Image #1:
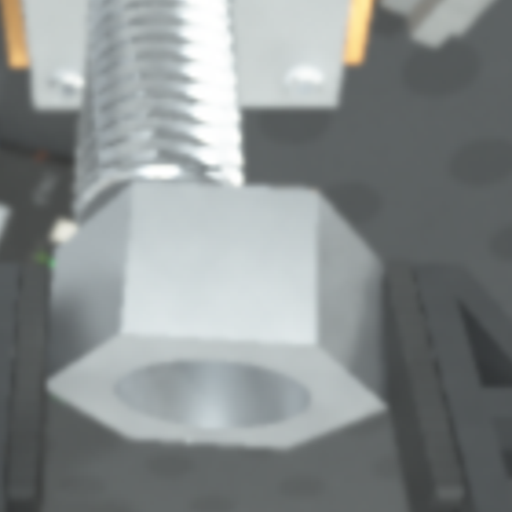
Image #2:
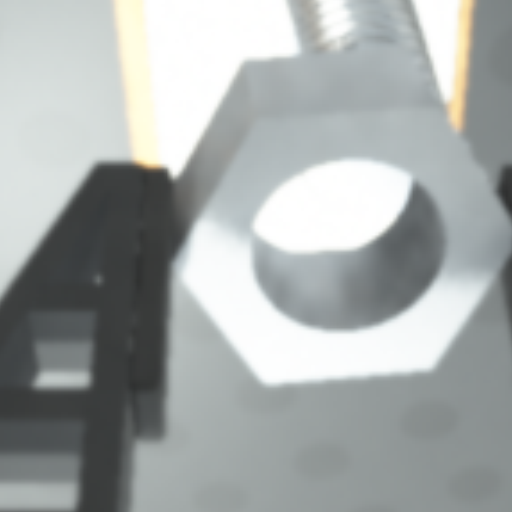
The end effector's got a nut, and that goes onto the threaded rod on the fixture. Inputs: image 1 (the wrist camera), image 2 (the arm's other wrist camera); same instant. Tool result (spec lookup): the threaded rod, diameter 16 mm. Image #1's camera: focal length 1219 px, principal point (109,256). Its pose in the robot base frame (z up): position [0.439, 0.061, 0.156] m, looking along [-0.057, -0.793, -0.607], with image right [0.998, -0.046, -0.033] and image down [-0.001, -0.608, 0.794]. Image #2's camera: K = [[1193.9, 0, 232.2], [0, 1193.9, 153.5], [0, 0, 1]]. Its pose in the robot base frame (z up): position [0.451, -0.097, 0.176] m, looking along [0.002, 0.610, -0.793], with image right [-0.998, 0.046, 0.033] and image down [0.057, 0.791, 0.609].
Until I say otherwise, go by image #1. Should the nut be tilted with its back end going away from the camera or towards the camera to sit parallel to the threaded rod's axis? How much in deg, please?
10.9° towards
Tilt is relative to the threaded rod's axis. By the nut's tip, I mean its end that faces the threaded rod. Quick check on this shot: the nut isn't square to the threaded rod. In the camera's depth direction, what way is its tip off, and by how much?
Toward the camera, 10.9°
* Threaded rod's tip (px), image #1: (158,226)
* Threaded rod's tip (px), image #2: (378,157)
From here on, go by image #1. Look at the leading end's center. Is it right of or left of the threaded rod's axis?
Right
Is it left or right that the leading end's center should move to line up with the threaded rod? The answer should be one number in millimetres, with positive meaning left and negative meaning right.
5.5
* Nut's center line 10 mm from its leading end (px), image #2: (341,229)
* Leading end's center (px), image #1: (218,254)
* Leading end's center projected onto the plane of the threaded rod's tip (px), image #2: (321,157)
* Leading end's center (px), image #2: (324,176)
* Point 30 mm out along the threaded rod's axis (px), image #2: (429,397)
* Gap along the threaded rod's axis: 2.9 mm
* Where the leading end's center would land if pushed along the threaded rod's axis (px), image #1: (218,229)
